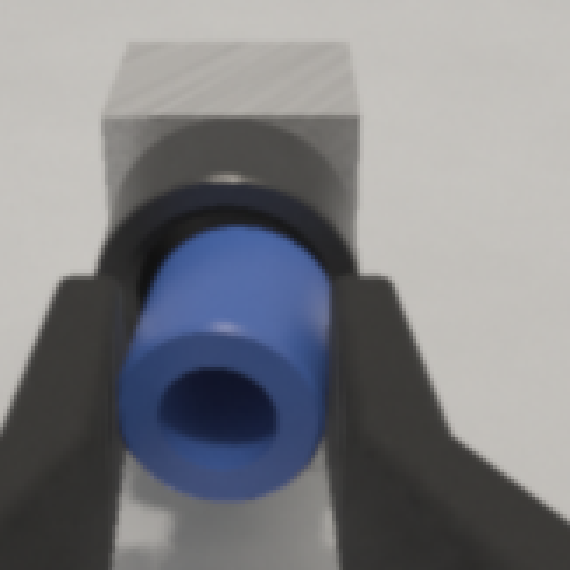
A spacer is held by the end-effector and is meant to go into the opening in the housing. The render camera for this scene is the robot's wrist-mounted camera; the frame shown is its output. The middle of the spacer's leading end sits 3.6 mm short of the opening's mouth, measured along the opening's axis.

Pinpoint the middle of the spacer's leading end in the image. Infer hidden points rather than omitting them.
(242, 311)

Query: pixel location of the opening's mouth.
(226, 303)

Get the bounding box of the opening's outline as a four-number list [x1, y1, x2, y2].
[135, 220, 318, 381]

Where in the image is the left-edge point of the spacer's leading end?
(152, 302)

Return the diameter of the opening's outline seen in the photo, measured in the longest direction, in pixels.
184

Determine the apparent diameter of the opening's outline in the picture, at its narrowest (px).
161

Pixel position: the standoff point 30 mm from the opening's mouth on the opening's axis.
(216, 436)

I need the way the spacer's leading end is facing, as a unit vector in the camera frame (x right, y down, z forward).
[0.12, -0.48, 0.87]

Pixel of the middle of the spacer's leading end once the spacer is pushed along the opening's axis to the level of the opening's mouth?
(243, 298)

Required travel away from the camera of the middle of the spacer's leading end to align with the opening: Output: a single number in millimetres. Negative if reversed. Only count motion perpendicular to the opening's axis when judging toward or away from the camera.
1.0

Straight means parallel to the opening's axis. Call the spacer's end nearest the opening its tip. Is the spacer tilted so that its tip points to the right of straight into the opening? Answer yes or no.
yes
